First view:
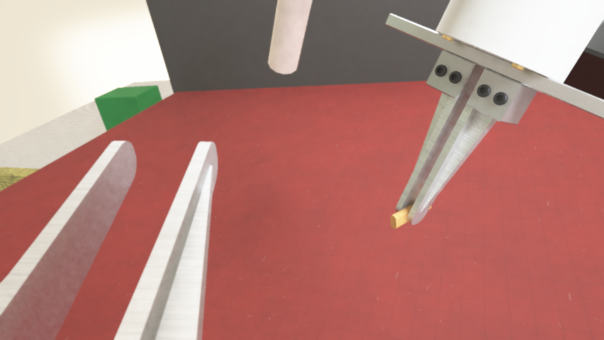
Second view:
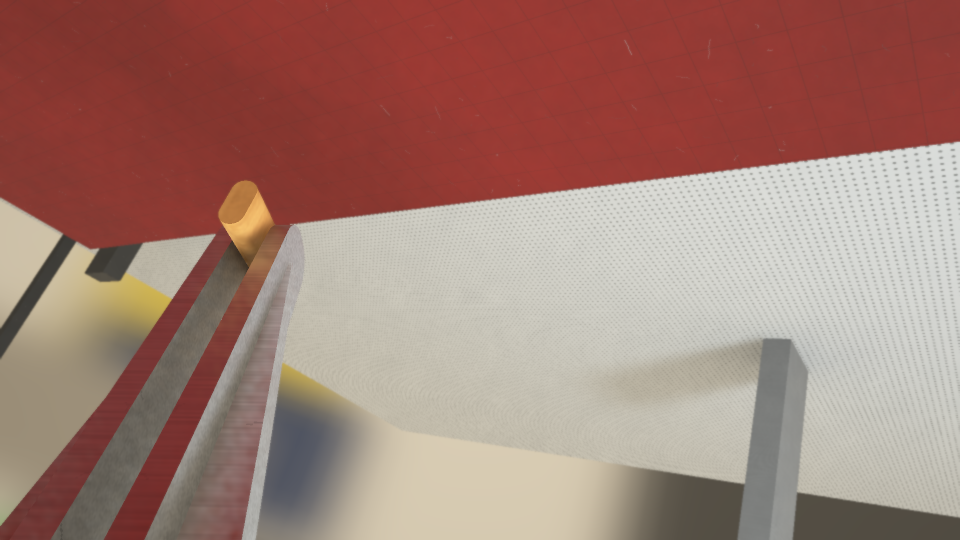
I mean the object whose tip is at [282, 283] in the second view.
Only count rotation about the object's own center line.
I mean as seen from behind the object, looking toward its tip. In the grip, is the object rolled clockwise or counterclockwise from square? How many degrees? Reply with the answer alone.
15.8° clockwise
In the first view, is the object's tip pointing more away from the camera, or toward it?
toward
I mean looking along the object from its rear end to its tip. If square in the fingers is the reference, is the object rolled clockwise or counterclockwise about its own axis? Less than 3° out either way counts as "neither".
clockwise
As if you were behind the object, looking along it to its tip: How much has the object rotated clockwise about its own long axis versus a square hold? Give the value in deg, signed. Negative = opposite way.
15.8
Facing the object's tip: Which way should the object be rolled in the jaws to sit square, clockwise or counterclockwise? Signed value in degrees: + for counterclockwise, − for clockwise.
-15.8
